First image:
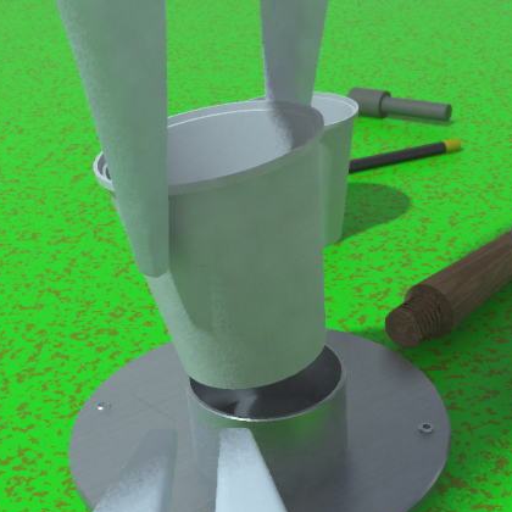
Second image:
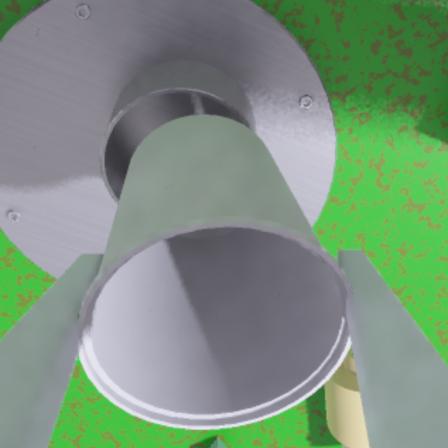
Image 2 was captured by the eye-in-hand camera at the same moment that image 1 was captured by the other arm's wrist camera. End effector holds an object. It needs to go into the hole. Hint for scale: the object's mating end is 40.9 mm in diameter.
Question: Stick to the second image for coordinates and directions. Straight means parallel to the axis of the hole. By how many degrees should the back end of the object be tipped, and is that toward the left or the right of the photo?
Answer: 4°, toward the left.

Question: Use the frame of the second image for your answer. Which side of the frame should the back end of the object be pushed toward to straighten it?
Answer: Left

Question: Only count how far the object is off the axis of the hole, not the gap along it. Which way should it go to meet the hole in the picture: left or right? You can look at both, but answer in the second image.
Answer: Left

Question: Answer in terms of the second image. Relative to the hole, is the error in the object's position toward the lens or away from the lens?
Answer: Toward the lens

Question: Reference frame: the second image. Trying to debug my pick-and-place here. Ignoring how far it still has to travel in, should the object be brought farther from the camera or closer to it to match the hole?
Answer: Farther

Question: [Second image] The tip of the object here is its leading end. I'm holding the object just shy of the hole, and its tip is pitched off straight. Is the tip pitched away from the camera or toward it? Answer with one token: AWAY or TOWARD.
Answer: TOWARD

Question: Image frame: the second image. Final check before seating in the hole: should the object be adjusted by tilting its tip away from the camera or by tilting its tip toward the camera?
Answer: It should be adjusted by tilting its tip 5° away from the camera.
